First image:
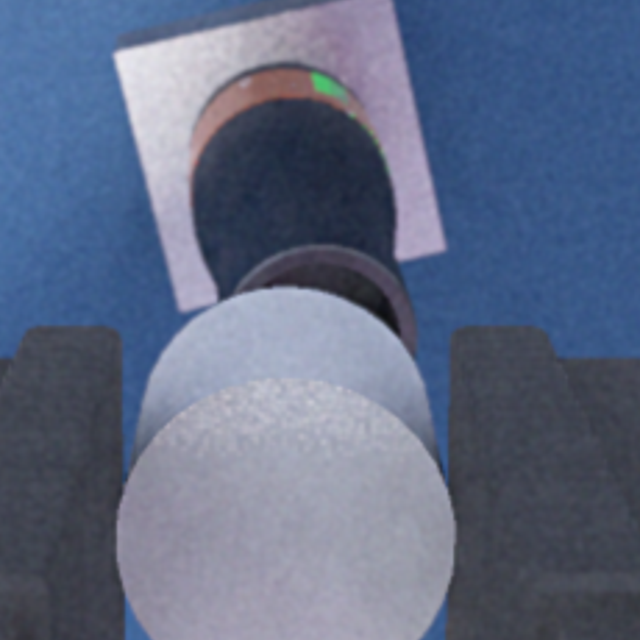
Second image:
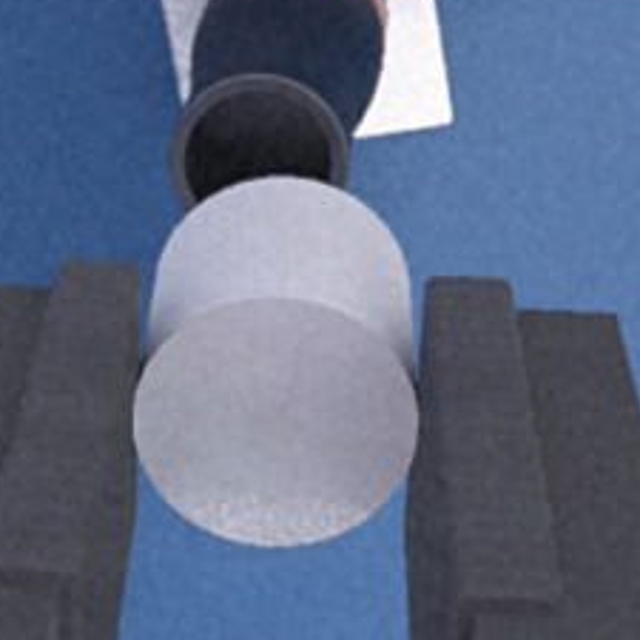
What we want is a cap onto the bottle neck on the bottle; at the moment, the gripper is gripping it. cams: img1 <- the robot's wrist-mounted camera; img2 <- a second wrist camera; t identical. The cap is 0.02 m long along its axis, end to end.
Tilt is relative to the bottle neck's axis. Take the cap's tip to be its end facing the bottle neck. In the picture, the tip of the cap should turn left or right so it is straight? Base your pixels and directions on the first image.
left

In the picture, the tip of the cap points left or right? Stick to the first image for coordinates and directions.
right

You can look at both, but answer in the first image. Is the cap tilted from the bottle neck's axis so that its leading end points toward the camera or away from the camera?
away

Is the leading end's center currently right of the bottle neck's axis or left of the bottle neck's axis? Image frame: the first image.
left

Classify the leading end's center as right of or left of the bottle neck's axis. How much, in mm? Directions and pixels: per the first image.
3 mm left

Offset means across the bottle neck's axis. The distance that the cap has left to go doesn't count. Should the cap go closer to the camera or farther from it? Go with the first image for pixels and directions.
Farther

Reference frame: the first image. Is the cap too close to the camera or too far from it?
Too close
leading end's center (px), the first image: [285, 427]
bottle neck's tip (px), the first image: [319, 340]
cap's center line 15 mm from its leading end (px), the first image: [285, 507]
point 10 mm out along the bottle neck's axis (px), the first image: [328, 389]
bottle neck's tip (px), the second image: [257, 163]
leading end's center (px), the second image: [281, 293]
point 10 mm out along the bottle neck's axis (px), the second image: [247, 199]
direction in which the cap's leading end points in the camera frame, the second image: [0.12, -0.49, 0.87]
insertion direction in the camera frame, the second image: [0.17, -0.41, 0.90]
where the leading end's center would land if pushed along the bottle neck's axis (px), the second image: [301, 198]
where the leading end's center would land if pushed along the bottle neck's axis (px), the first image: [269, 306]
